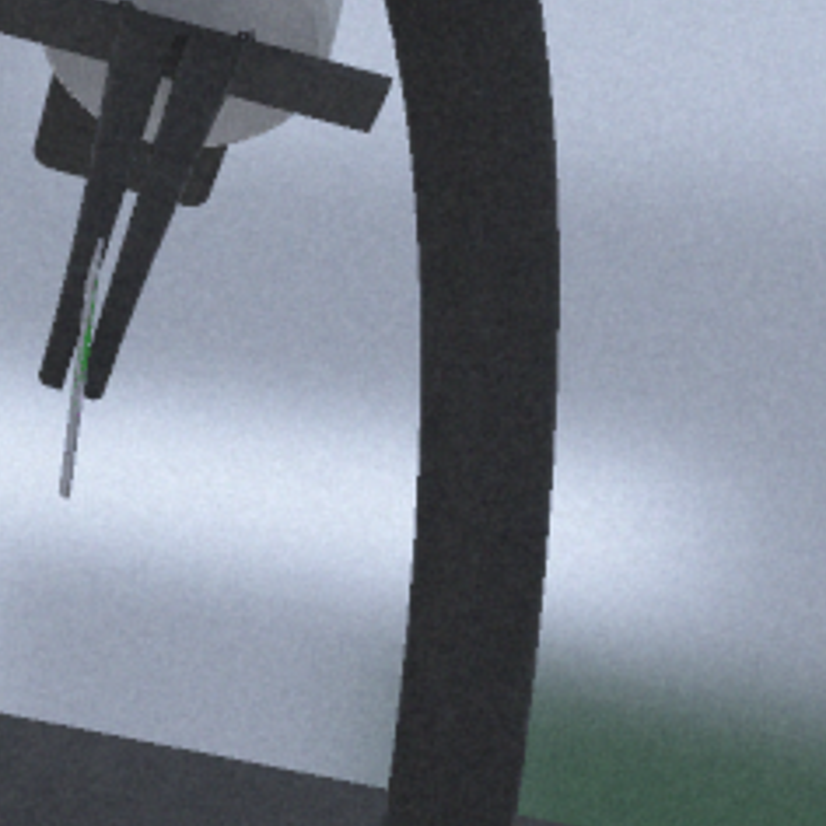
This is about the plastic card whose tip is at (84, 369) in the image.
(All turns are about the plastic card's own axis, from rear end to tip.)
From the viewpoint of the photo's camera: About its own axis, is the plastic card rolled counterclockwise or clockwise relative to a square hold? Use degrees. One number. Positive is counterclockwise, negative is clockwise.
10.5
